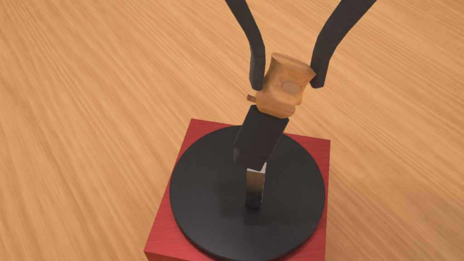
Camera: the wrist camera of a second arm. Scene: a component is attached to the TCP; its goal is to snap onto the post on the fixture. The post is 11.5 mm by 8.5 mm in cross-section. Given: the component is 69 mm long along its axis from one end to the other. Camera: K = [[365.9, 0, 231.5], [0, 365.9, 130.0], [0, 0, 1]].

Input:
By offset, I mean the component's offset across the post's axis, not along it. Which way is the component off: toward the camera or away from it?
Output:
Toward the camera, 2 mm.

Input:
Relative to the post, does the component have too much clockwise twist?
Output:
No.

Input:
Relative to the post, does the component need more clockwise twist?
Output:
Yes.

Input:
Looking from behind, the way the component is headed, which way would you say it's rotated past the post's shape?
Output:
Counterclockwise.

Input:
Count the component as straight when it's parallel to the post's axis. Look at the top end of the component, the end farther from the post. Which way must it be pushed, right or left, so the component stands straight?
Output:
Left

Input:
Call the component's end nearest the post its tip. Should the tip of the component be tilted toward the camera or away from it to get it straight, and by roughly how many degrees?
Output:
Away from the camera, 24°

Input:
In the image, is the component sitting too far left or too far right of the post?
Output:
Left

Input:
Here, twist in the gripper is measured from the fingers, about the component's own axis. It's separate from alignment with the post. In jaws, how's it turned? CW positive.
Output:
+6°
